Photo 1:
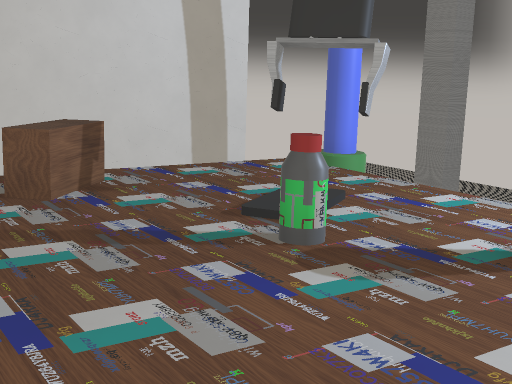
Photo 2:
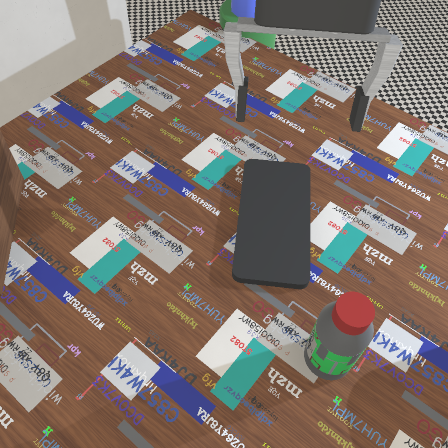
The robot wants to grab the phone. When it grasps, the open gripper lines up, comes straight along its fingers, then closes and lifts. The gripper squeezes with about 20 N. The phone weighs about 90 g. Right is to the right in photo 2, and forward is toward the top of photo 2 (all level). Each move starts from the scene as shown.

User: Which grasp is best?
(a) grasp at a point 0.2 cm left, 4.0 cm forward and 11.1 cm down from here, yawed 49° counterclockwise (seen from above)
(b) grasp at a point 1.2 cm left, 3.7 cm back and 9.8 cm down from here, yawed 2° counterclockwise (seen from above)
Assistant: (b)
